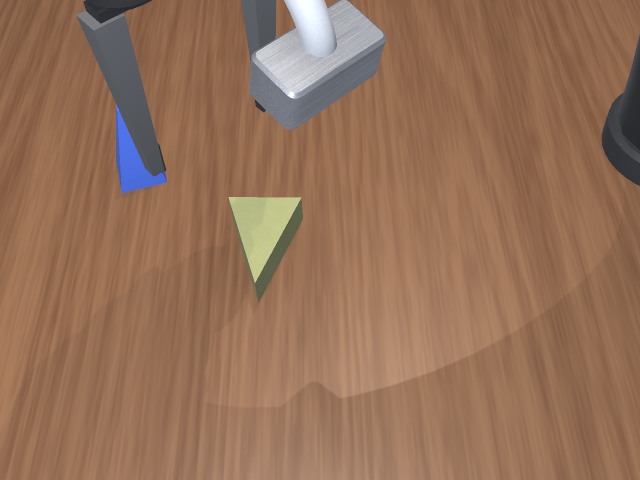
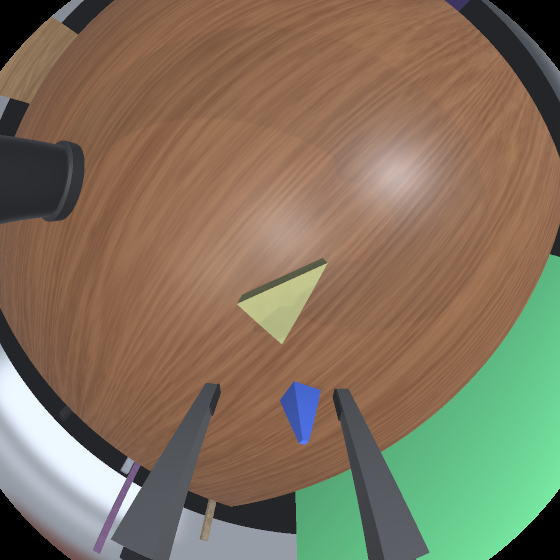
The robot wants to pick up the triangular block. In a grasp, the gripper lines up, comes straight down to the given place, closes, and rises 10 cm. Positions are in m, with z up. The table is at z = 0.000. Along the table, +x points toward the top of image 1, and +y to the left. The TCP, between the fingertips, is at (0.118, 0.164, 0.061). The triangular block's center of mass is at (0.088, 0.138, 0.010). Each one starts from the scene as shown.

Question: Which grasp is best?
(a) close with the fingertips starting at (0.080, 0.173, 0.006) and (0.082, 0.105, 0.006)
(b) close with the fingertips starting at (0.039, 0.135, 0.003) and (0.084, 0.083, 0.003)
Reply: (a)

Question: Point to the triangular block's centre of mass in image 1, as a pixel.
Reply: (263, 234)

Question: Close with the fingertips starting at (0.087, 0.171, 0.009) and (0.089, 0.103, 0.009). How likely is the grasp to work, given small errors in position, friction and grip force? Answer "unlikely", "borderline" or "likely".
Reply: likely

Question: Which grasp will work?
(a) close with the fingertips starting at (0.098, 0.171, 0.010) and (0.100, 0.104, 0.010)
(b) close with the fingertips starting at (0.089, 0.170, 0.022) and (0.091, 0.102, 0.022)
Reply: (a)

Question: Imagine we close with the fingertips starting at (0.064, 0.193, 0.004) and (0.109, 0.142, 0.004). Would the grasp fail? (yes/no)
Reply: yes

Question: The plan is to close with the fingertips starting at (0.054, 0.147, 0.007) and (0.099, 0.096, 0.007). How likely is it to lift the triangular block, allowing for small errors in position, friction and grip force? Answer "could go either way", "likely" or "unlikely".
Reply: likely
